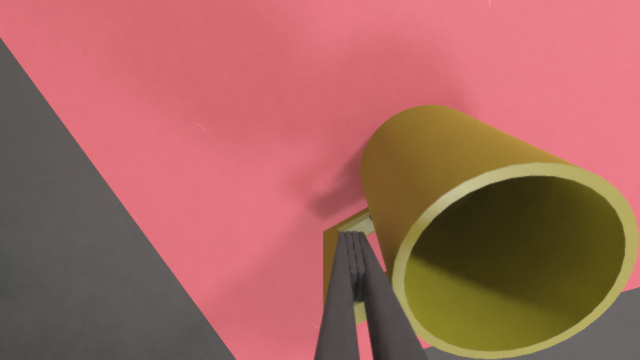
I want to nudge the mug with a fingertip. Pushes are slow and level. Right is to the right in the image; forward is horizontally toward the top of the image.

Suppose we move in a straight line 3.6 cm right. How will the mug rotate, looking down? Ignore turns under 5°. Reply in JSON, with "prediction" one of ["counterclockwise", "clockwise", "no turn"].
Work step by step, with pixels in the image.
The push goes from (350, 244) to (451, 243).
In the image, it goes mostly right.
The center of mass is at (435, 206). Projected to the push's height, it's at (463, 245).
The push's line passes through the center of mass.
Pushing right, through the center of mass, slides it with almost no turn.
Answer: {"prediction": "no turn"}
